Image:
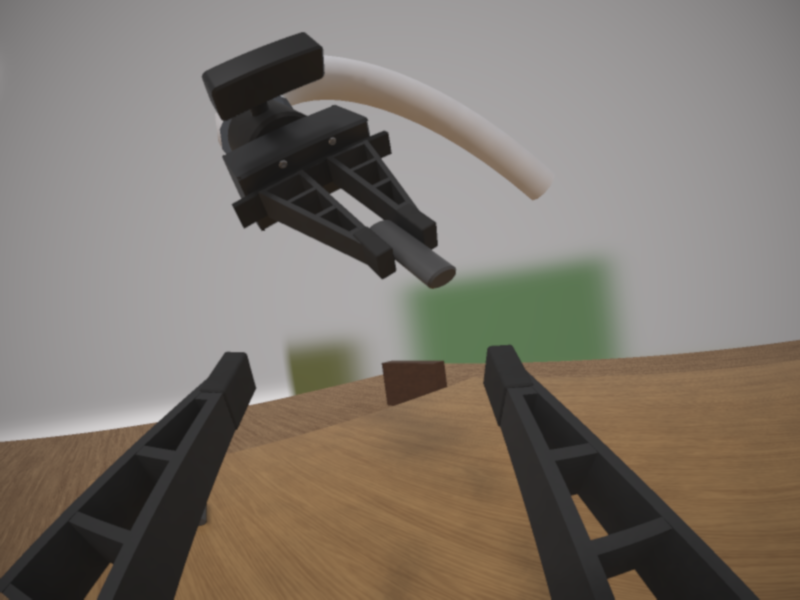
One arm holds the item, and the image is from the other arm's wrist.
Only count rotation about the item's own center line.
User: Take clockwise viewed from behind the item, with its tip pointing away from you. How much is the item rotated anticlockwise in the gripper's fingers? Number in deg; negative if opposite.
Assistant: 14
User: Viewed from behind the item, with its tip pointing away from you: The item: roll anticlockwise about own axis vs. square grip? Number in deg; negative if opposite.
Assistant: 14
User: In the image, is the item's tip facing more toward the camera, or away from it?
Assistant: Toward
